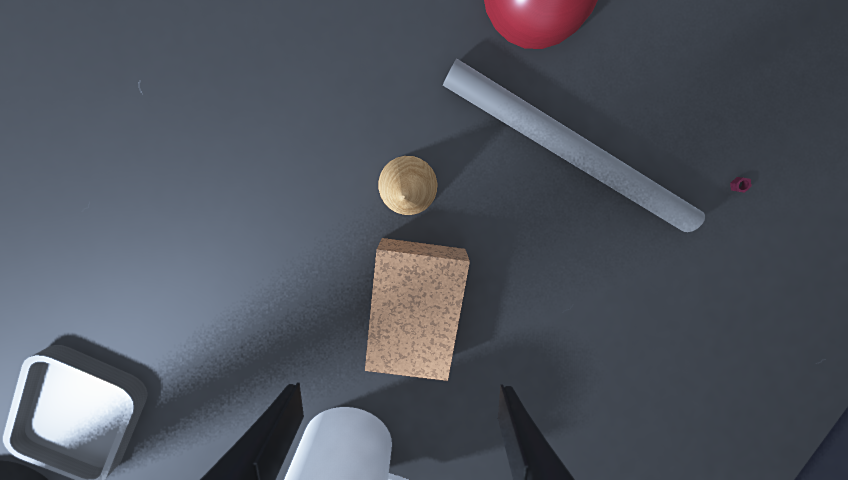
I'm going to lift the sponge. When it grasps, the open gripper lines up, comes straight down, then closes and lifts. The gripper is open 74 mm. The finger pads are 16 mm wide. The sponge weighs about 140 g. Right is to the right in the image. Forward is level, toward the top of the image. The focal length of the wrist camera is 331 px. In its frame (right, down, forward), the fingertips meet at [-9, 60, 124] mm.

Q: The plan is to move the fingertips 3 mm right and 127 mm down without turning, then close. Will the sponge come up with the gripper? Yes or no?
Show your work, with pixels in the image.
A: Open fingertips: [367, 271] and [467, 272]
Their height above the table: 10 mm
Way in: clear.
The fingers overlap it by 17 mm from their tips.
Width at the pads: 64 mm
Once gripped, the pads press on it about 5° from head-on.
Weight: about 140 g
Center of mass: [415, 309], 30 mm horizontally from the middle of where it's gripped
The pads can hold that.
Answer: Yes

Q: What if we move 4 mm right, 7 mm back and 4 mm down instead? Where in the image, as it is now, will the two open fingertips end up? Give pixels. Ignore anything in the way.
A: [317, 405] and [504, 407]
